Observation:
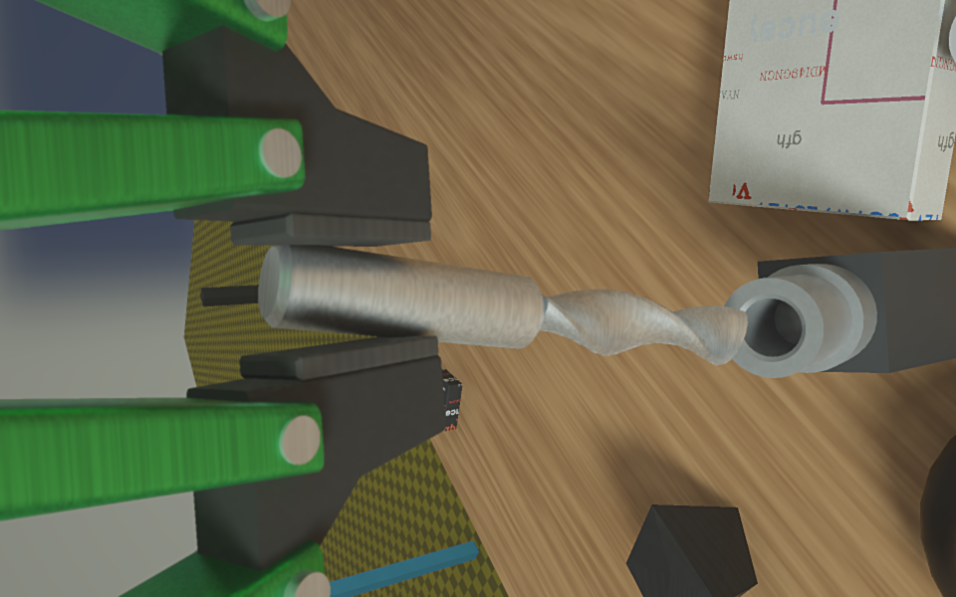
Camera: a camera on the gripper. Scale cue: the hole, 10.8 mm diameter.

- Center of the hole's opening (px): [769, 328]
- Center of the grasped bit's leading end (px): [732, 337]
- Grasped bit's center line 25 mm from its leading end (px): [631, 325]
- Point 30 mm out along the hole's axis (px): [705, 345]
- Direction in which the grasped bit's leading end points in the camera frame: [0.84, 0.11, 0.53]
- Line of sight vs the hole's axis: 18°
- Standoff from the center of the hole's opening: 5.7 mm
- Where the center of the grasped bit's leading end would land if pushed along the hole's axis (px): [742, 334]
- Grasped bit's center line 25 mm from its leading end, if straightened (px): [673, 353]
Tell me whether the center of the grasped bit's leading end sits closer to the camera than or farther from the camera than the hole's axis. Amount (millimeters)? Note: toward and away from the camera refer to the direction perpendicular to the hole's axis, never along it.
5.0 mm farther
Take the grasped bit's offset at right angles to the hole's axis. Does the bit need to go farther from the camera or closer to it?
Closer to the camera, by 5.0 mm.
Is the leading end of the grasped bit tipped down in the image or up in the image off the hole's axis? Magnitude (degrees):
14° down
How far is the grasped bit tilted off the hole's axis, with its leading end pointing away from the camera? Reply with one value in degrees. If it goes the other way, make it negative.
-15
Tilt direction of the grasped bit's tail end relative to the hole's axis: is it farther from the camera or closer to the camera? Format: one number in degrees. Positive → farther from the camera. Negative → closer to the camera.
15
